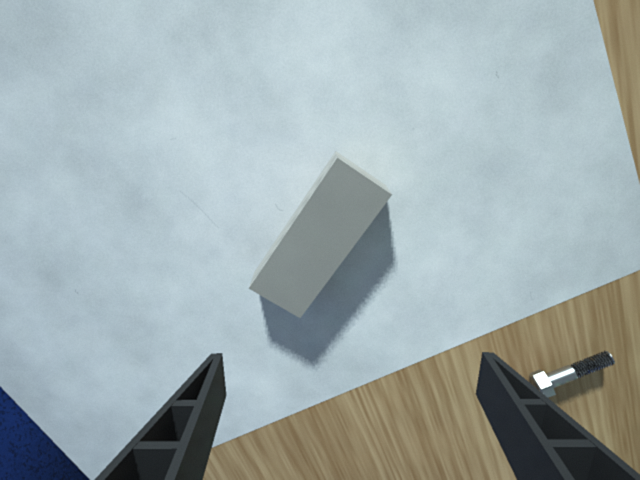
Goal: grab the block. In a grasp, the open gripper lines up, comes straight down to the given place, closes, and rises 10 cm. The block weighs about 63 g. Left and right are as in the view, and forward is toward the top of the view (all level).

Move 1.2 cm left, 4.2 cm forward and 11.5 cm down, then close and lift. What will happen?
It slips out as the fingers close.

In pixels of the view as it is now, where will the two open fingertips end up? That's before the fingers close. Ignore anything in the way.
[240, 170] and [388, 169]

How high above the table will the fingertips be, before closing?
1.3 cm
